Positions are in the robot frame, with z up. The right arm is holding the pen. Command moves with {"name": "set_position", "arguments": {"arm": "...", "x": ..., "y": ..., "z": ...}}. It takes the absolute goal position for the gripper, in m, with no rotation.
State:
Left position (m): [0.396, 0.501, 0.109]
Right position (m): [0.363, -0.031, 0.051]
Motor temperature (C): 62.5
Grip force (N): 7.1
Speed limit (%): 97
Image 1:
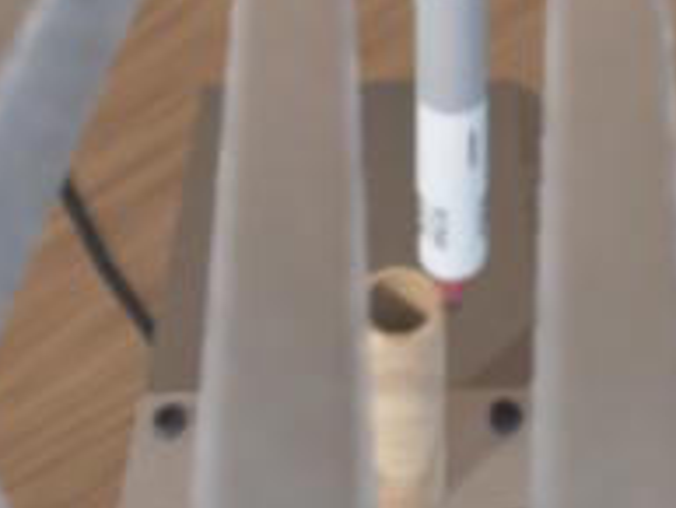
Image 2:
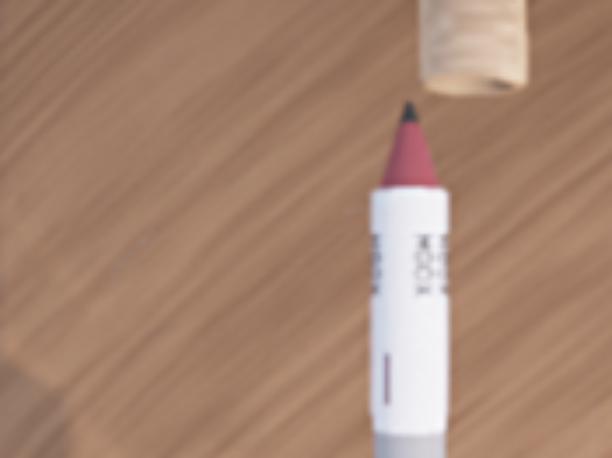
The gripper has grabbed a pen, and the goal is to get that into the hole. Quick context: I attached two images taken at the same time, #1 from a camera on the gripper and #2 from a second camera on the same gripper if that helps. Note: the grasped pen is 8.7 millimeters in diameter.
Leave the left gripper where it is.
{"name": "set_position", "arguments": {"arm": "left", "x": 0.396, "y": 0.501, "z": 0.109}}
